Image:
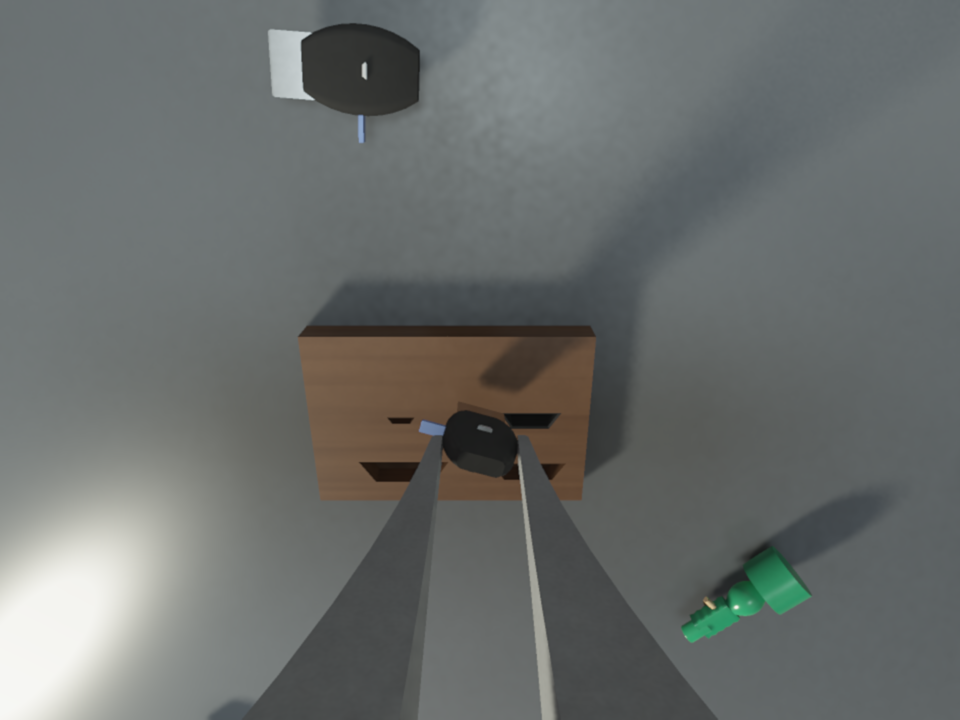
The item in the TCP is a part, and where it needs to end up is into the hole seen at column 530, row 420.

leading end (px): (479, 411)
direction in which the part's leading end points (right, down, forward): [-0.01, -0.27, 0.96]
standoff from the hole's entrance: 3.6 mm
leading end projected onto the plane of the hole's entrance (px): (479, 405)
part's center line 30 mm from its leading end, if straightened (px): (479, 481)
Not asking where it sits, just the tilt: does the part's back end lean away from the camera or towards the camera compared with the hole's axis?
towards
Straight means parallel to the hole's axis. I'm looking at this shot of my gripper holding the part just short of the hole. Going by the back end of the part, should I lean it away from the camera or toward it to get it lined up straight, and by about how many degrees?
Away from the camera, 7.7°
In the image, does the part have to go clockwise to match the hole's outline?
No.
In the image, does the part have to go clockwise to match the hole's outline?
No.
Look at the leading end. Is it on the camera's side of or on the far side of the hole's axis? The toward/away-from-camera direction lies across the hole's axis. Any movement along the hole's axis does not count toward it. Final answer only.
camera's side
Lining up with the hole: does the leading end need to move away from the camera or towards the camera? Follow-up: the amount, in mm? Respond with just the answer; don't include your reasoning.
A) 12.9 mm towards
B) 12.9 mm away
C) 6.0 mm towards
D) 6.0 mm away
D
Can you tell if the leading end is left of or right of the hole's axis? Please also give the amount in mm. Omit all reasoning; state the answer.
left, 13.0 mm
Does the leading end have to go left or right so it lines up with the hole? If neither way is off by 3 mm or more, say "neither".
right
